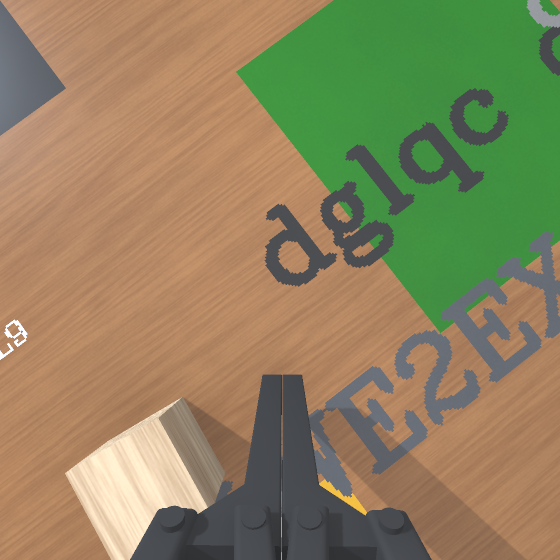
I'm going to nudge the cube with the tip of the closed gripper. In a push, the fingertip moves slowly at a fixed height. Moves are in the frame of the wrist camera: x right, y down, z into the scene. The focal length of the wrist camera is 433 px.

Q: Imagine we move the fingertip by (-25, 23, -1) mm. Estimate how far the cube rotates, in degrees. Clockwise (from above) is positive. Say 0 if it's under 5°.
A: 42

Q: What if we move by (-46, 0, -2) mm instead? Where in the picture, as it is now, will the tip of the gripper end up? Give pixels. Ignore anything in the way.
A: (126, 390)
